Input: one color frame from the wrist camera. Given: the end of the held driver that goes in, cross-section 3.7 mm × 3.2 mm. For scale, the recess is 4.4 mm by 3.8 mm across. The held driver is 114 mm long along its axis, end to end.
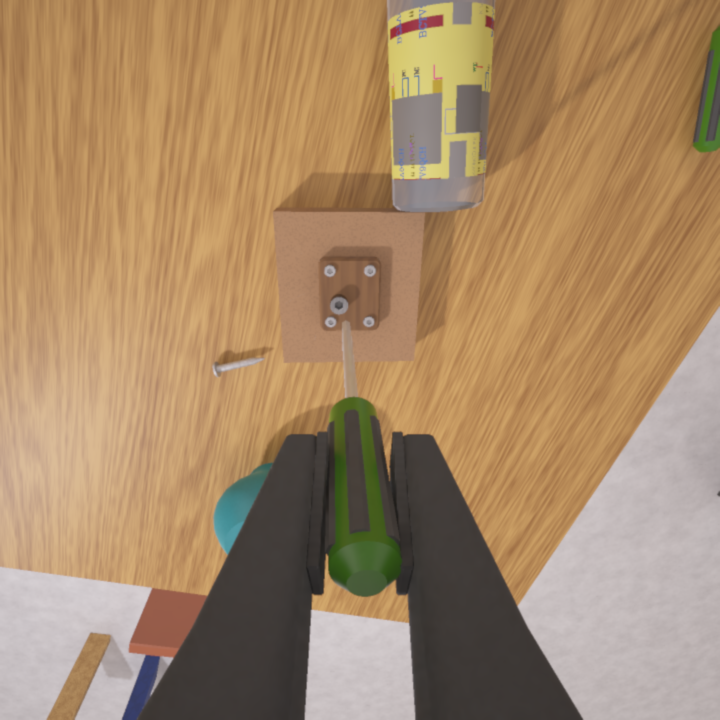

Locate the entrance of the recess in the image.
(339, 305)

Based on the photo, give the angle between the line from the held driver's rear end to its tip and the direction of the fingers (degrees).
19°

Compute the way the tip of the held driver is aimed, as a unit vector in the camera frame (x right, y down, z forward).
[-0.06, -0.44, 0.89]

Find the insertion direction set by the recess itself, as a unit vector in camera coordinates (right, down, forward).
[-0.06, -0.43, 0.90]

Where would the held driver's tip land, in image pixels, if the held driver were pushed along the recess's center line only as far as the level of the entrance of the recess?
(343, 296)

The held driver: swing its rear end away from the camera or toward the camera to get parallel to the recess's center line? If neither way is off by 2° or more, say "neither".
neither

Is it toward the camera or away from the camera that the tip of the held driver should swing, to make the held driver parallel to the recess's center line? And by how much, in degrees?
Away, 1°

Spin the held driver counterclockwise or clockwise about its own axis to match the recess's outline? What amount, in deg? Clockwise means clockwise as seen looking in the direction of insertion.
Can't tell exactly from this view: somewhere between 24° clockwise and 9° counterclockwise. I'd look again from closer, or from another side.

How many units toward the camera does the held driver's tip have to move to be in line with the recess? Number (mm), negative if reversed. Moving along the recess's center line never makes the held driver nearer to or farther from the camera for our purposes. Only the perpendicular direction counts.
-4.7

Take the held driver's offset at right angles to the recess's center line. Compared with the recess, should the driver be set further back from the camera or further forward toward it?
Further back

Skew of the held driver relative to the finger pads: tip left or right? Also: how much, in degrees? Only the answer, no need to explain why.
Left, 3°

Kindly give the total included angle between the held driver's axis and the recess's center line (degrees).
1°
